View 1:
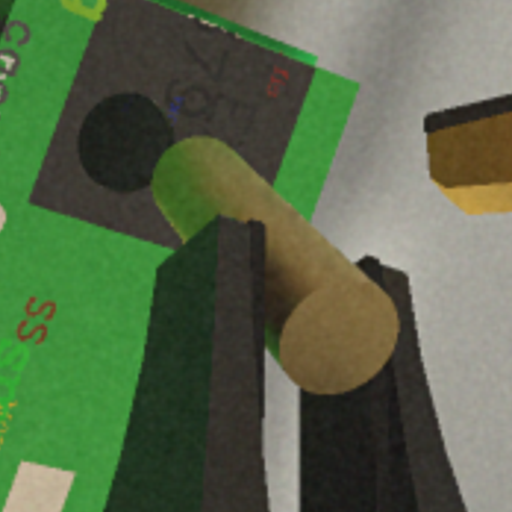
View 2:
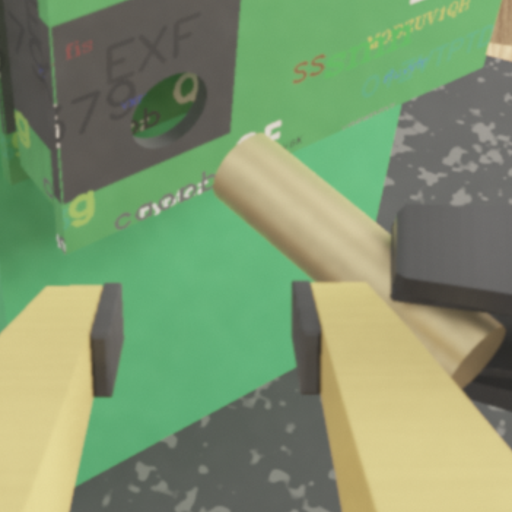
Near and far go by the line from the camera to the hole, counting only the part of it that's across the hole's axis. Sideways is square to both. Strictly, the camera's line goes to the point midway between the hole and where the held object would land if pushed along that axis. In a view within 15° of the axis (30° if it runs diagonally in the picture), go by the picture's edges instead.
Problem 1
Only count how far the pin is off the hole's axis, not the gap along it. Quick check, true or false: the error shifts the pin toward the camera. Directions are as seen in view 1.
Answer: False
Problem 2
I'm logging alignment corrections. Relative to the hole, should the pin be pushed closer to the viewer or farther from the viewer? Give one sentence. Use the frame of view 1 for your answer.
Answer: It should be pushed closer to the viewer.
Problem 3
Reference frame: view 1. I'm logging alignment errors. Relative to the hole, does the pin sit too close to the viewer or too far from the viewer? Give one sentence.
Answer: It sits too far from the viewer.
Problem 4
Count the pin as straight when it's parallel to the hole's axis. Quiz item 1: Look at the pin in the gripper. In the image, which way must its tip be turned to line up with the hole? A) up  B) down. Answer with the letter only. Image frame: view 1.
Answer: B
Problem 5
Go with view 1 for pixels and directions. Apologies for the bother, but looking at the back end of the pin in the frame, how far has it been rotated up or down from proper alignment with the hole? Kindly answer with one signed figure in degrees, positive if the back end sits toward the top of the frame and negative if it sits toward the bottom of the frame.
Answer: -9°
